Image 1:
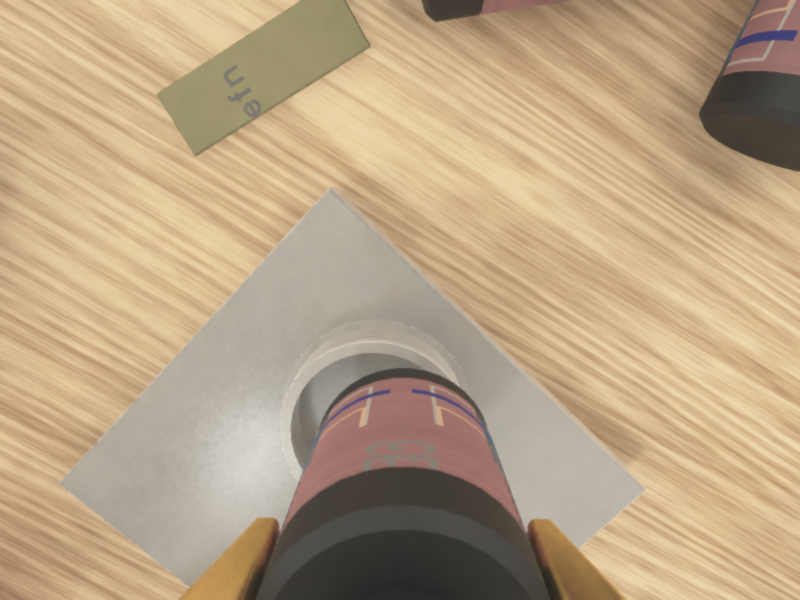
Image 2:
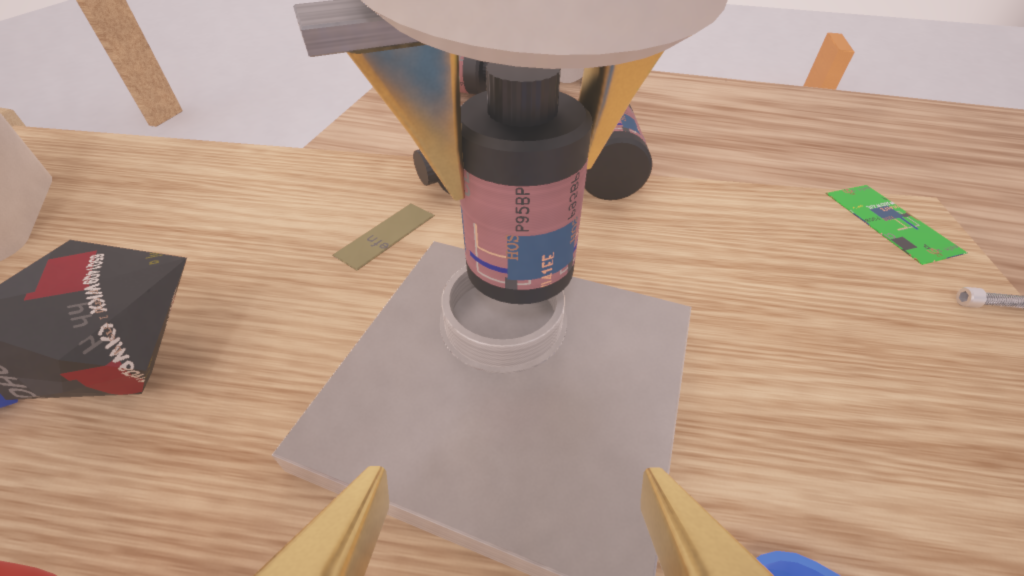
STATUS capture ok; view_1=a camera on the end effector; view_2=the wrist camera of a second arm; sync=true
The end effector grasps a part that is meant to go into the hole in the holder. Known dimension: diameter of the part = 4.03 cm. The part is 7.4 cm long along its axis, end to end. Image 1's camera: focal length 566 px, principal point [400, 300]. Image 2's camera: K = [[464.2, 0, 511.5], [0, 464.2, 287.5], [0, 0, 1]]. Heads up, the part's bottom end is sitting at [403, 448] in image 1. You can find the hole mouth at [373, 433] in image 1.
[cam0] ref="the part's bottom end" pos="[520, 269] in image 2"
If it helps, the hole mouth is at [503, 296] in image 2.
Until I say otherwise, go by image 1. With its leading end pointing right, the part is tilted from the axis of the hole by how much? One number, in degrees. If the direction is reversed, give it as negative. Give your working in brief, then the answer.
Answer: Leading end at [403, 448]
30 mm back along its center line: [403, 520]
If it were straight, that would be at [403, 523]
The difference has a component of 0.3 px left
At about 5.52 px/mm, that's 0.3 / 5.52 = 0.1 mm
Its tail end leans asin(0.1 / 30) = 0° that way
Final answer: 0
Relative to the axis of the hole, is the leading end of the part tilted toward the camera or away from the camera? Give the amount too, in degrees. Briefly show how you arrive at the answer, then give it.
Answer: If it were straight, the part would be seen about 26° from end-on
It's seen about 25° from end-on
Its tail end leans 26 - 25 = 1° toward the camera, so its leading end points away from the camera
Final answer: 1° away
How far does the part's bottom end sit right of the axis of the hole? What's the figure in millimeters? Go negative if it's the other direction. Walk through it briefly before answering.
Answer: Leading end at [403, 448], hole at [373, 433]
Gap along the axis ≈ 10.9 mm
Pushed straight in, it lands at [403, 428]
Its miss has a component of 29.4 px right
Scale that way ≈ 3.96 px/mm
Offset = 29.4 / 3.96 = 7.4 mm
Final answer: 7.4
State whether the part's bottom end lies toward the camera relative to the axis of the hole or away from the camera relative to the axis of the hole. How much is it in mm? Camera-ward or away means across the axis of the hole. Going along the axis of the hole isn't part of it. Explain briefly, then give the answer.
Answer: Image 1: leading end at [403, 448], hole at [373, 433]
Image 2: leading end at [520, 269], hole at [503, 296]
Let g be the gap along the axis, d the offset away from image 1's camera, and s the offset to the right in image 1
s ≈ 7.4 mm
In image 1 it looks 2.7 mm out along the axis: 0.42 g + 0.91 d - 0.05 s = 2.7
In image 2 it looks 10.3 mm out along the axis: 0.68 g - 0.69 d + 0.23 s = 10.3
Solving: g = 10.9 mm, d = -1.7 mm
Final answer: 1.7 mm toward
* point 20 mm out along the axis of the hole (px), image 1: [369, 472]
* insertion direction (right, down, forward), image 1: [0.01, -0.20, 0.98]
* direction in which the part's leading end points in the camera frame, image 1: [0.01, -0.18, 0.98]
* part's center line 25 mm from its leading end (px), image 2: [521, 215]
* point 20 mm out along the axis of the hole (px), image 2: [502, 258]
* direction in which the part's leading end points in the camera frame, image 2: [0.00, 0.71, 0.70]
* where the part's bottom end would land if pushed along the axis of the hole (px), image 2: [519, 289]
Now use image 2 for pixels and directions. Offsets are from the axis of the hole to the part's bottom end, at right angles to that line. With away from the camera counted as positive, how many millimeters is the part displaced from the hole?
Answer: 4.1 mm
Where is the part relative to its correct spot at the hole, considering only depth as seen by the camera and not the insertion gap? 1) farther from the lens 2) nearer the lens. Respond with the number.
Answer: 1
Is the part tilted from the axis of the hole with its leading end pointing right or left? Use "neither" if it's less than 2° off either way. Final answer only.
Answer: neither
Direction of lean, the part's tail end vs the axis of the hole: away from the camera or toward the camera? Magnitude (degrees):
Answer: 1° away
